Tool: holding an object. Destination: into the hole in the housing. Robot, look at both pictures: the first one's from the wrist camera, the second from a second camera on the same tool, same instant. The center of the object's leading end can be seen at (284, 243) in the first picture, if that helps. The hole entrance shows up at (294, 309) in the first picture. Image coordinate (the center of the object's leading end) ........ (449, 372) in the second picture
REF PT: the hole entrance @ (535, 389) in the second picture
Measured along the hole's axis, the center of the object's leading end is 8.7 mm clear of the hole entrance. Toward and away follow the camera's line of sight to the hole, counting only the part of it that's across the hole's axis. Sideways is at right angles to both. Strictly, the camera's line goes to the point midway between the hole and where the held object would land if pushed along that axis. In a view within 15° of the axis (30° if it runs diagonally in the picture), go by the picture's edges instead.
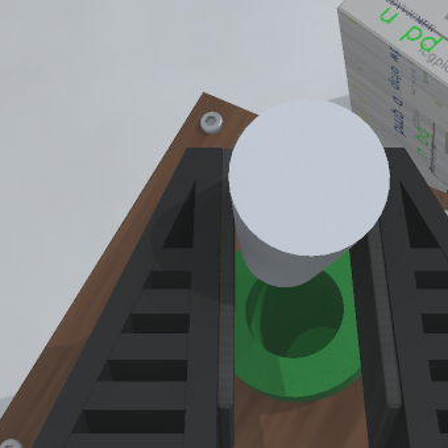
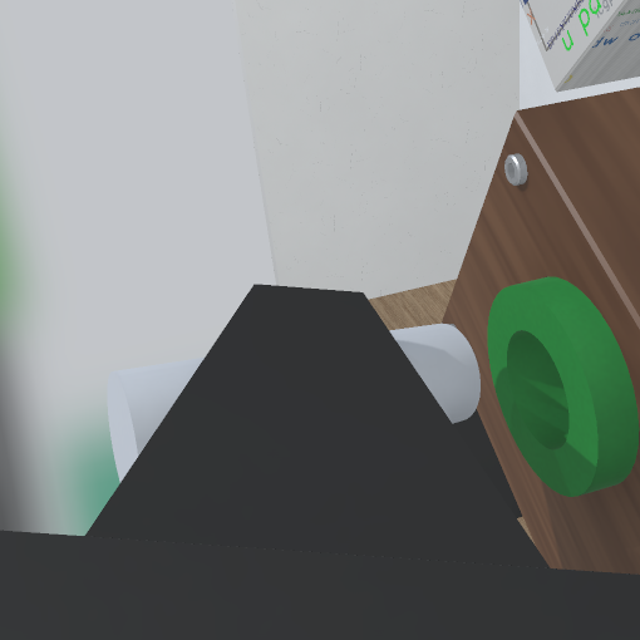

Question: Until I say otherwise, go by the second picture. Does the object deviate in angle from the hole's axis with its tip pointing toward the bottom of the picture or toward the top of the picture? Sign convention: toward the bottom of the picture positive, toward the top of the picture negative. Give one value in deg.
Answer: 1

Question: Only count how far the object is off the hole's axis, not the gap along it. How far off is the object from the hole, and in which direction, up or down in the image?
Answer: 5.2 mm up

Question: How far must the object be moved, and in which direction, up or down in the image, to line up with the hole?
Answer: 5.2 mm down

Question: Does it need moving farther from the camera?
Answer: No.

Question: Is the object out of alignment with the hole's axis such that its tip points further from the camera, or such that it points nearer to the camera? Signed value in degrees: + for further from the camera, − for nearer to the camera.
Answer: 16

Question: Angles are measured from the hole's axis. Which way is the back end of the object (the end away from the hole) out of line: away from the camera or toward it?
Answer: Toward it
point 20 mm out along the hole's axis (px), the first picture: (274, 272)
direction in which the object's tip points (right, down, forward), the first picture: [0.00, 0.18, 0.98]
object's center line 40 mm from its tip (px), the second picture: (170, 431)
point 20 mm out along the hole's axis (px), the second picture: (394, 427)
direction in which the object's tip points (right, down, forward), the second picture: [0.90, -0.12, 0.43]
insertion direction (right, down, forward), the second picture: [0.96, -0.21, 0.18]
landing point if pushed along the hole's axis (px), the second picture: (506, 357)
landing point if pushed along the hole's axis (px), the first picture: (292, 260)
